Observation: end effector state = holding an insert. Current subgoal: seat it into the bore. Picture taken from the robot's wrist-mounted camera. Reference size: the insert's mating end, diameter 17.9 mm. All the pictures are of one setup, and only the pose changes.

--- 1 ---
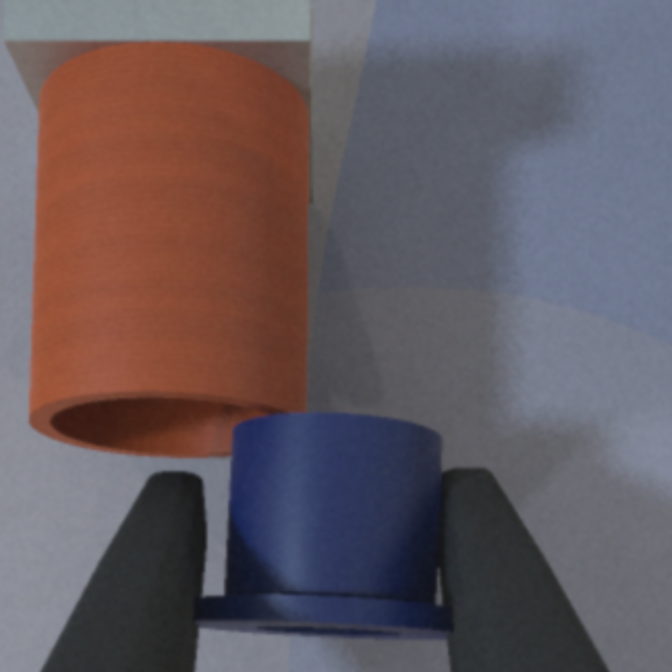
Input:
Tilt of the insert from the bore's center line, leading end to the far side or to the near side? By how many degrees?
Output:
1° to the near side
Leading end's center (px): [337, 437]
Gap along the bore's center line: 0.1 cm

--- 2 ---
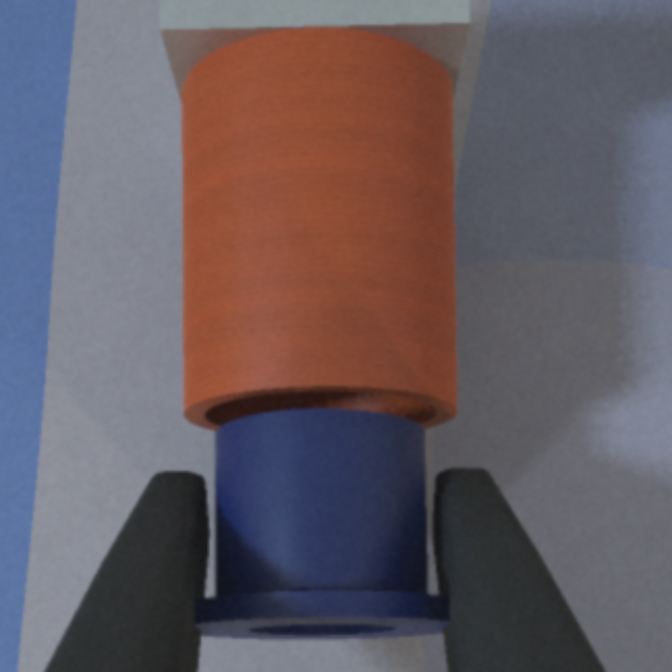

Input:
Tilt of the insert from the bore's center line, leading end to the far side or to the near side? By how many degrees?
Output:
4° to the far side

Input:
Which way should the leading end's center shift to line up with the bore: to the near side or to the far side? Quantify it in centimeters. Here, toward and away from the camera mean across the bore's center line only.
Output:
0.0 cm
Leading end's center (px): [319, 436]
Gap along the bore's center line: 0.2 cm

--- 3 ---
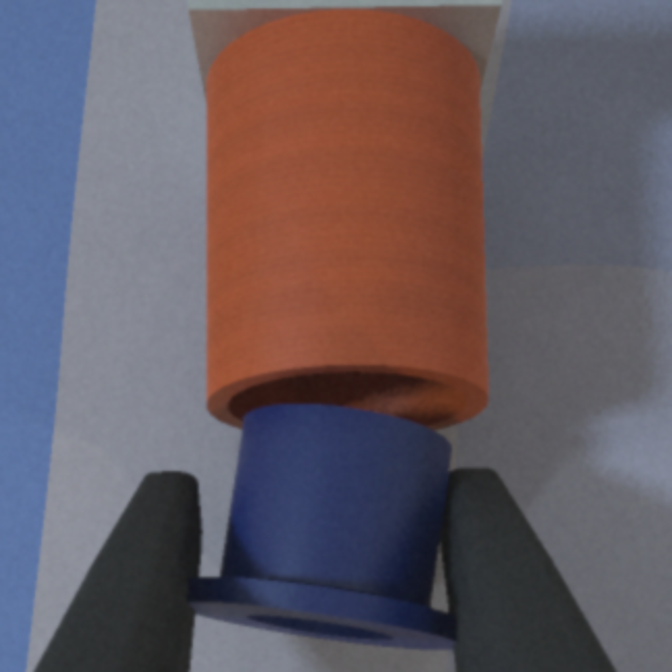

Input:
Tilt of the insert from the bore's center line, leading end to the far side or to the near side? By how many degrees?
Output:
1° to the far side

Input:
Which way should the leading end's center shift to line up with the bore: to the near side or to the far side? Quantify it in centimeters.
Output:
0.3 cm to the near side
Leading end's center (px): [347, 436]
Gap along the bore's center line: 0.2 cm

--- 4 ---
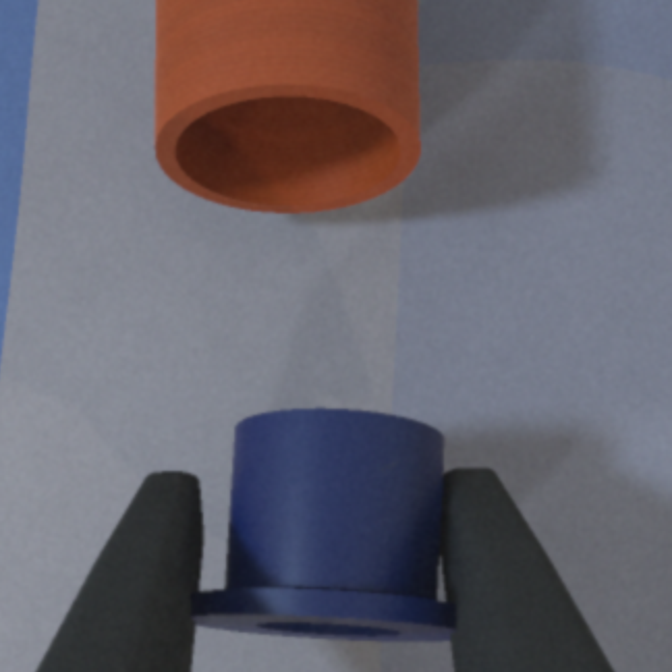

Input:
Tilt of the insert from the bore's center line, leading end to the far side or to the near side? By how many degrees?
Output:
0°

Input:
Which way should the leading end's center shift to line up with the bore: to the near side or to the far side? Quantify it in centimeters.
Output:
0.0 cm
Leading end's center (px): [339, 436]
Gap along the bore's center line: 2.5 cm

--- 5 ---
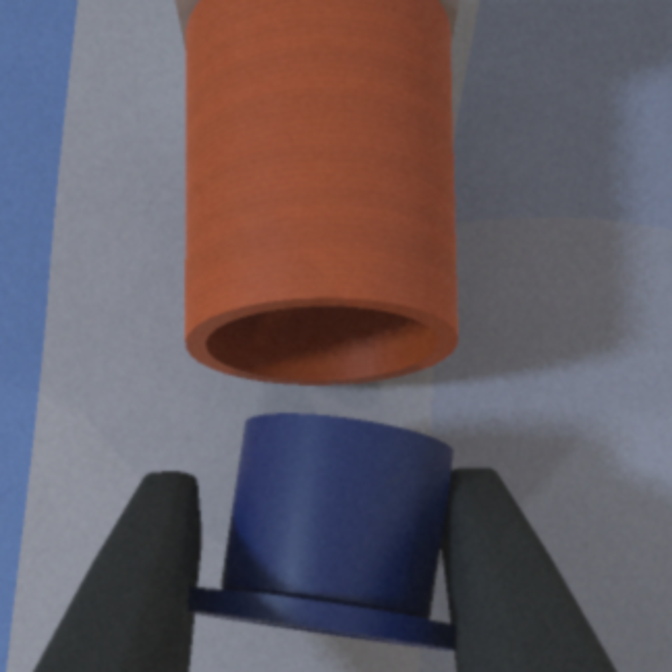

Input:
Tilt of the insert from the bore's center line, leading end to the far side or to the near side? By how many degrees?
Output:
3° to the near side

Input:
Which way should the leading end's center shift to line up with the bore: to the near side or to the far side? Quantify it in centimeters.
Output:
0.0 cm
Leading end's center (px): [348, 439]
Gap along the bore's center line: 0.8 cm
